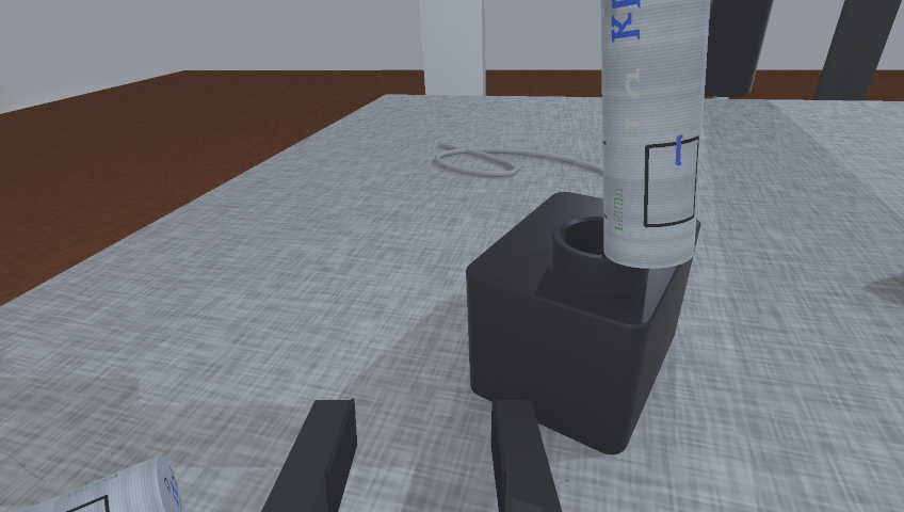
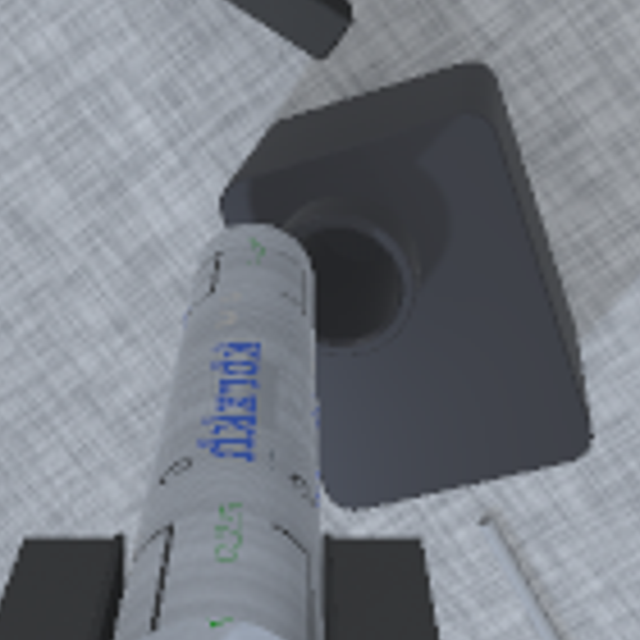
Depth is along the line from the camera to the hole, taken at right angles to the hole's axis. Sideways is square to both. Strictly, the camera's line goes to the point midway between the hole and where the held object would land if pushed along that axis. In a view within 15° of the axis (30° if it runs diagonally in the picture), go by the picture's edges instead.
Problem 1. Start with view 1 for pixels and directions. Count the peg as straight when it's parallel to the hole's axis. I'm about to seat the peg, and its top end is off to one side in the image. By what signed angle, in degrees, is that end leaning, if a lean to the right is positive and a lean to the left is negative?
-7°

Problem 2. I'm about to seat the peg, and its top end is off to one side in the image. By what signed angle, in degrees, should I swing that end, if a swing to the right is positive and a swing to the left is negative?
7°

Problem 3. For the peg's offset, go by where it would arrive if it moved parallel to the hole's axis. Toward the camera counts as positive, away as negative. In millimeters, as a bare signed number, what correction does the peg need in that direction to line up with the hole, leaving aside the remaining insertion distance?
-8.7

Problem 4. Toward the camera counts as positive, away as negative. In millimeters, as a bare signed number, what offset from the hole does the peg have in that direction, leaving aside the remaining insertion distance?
8.7

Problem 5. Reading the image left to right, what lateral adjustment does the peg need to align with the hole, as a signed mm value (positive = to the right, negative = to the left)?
-11.2 mm

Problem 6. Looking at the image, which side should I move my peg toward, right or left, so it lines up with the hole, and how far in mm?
Left, 11.2 mm

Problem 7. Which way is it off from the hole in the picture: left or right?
Right

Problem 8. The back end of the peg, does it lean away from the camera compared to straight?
Yes

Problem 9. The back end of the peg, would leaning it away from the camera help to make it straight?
No

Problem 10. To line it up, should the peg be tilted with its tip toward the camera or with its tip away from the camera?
Tilt it 5° with its tip away from the camera.
